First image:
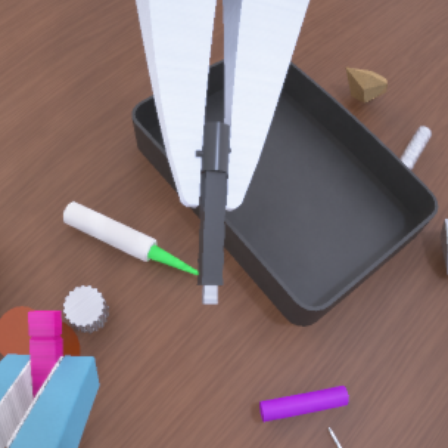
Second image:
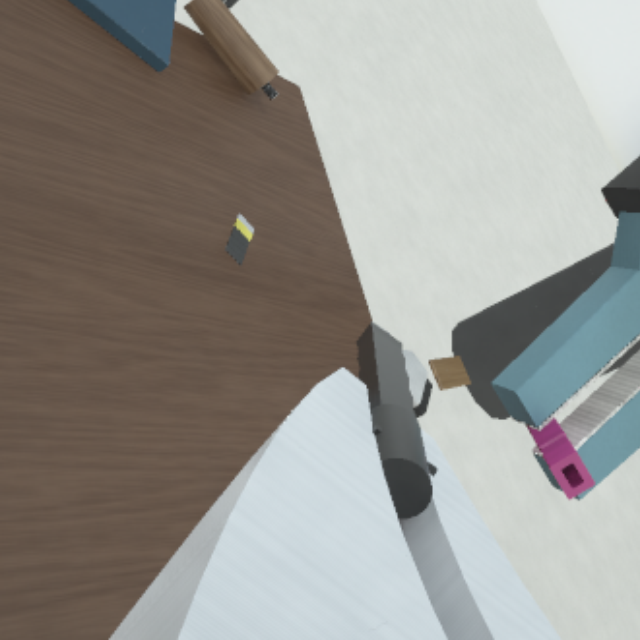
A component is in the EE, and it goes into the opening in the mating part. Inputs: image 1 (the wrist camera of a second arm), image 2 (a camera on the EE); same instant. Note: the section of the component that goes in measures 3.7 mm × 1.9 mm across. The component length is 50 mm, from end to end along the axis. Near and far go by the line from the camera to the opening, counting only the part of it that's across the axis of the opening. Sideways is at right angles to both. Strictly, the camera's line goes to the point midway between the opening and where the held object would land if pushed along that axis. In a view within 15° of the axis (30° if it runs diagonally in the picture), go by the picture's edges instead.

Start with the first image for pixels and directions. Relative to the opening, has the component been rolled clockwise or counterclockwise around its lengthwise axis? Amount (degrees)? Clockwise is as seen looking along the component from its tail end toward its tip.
23.6 deg counterclockwise
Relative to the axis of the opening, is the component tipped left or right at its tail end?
right
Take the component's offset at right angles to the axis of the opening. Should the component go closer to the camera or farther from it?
Closer
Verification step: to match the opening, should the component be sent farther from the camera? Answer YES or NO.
NO
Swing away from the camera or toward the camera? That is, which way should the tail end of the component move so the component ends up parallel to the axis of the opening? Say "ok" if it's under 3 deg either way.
ok
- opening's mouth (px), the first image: (44, 311)
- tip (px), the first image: (209, 303)
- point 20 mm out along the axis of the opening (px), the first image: (44, 231)
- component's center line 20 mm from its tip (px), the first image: (211, 229)
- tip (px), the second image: (377, 331)
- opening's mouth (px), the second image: (572, 475)
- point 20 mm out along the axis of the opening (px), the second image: (612, 543)
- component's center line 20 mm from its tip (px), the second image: (384, 381)
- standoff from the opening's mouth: 1 mm
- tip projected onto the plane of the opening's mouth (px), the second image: (377, 329)
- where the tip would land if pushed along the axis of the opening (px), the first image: (209, 307)
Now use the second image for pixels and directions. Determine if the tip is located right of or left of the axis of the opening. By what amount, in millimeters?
19 mm left
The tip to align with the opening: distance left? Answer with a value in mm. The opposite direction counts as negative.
-19
